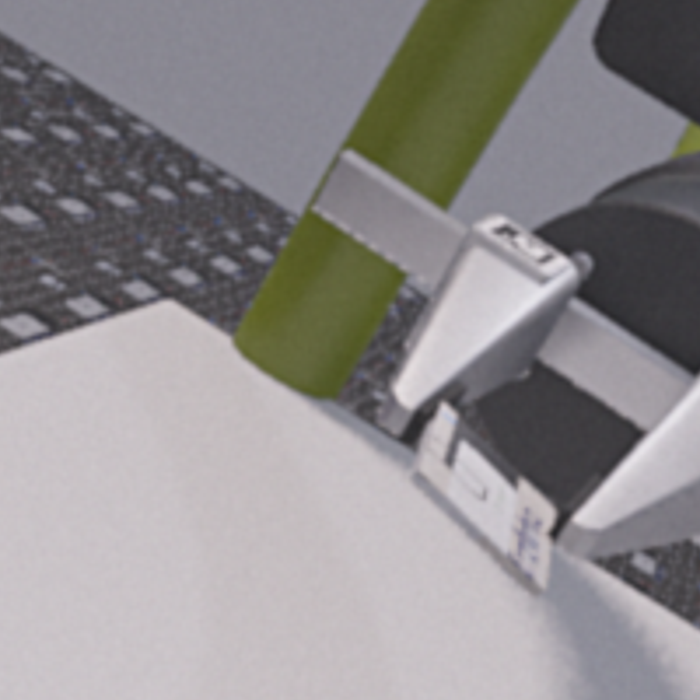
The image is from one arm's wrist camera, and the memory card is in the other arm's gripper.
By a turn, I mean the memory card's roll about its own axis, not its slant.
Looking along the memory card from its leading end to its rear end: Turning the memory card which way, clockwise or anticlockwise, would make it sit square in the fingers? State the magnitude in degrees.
Anticlockwise, 14°
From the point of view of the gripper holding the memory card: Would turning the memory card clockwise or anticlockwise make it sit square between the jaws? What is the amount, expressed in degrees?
Clockwise, 14°
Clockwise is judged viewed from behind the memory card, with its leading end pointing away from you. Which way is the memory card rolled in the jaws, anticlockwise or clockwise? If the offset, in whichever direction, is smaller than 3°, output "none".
Anticlockwise
